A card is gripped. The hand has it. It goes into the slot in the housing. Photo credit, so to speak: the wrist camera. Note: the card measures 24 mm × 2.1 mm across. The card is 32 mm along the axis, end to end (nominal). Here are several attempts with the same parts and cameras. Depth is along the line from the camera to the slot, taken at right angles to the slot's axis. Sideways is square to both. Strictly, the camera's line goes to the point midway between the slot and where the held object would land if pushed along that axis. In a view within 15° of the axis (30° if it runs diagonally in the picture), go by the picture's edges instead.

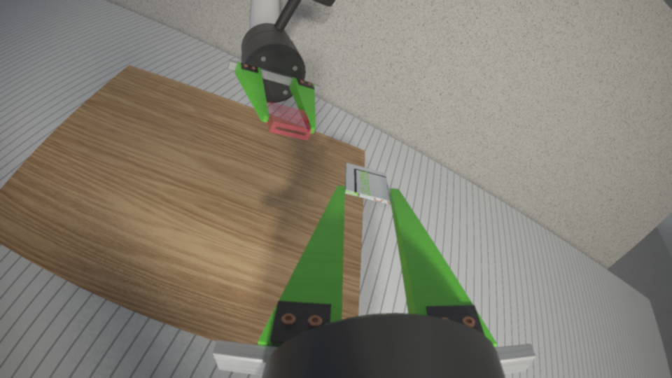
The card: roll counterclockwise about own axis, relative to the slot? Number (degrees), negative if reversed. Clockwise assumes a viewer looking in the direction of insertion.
7.8

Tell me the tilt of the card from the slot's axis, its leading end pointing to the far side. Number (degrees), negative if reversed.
17.4

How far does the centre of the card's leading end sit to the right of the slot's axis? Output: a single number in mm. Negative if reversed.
33.2

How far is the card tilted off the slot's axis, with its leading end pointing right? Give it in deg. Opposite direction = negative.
13.1

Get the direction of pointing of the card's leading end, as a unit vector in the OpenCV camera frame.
[0.02, -0.49, 0.87]

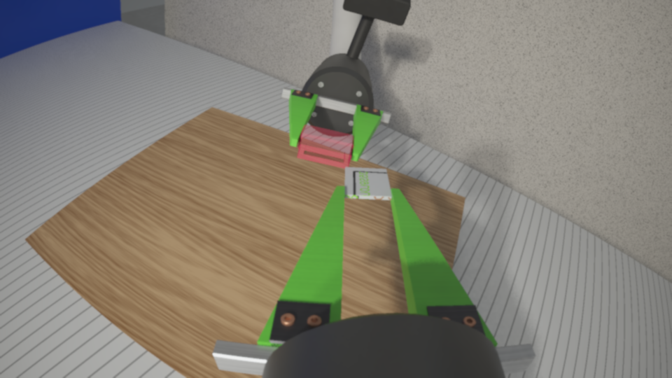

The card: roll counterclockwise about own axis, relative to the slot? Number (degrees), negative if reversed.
11.0

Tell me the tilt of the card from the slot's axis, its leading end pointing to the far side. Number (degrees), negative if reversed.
0.0

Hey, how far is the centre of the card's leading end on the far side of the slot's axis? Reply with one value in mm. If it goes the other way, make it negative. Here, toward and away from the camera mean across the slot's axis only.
5.5

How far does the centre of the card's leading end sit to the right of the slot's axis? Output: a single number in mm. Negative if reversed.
24.5

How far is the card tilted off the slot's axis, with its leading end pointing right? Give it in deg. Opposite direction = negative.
0.0

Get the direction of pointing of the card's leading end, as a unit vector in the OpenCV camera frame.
[0.02, -0.49, 0.87]

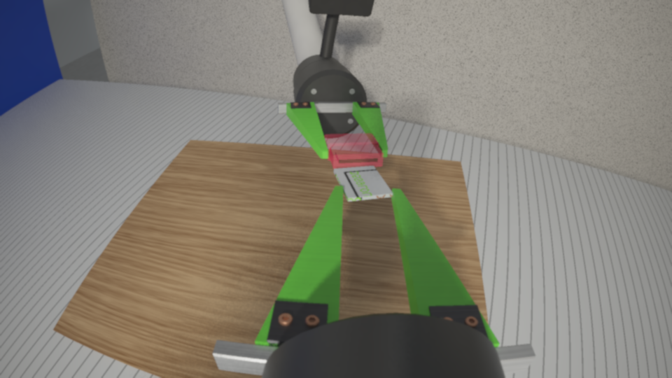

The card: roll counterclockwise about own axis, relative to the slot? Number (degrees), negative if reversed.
0.5

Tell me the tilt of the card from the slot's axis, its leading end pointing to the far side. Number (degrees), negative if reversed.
-2.5

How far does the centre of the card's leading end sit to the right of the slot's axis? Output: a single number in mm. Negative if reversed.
-4.7

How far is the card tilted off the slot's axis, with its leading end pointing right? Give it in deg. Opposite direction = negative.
-2.1

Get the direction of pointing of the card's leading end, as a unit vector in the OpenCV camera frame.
[-0.25, -0.50, 0.83]

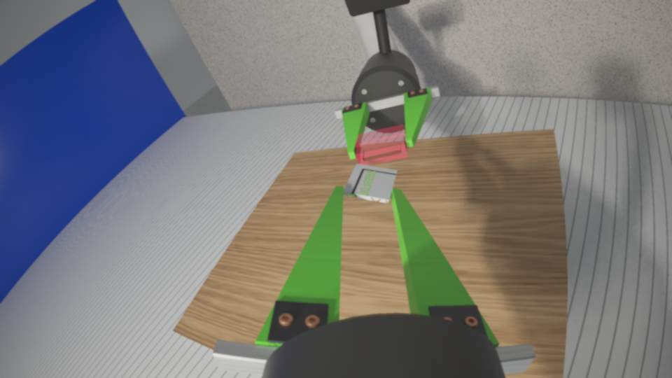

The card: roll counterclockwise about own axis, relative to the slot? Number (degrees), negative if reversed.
-19.7

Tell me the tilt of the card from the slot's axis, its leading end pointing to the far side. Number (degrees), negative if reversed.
-1.7

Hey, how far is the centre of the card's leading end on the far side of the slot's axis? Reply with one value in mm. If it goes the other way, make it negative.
1.2

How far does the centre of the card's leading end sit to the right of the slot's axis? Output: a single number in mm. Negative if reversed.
-2.6

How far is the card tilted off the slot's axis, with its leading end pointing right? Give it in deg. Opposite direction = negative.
8.1

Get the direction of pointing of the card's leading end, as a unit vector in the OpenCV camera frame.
[0.25, -0.51, 0.82]
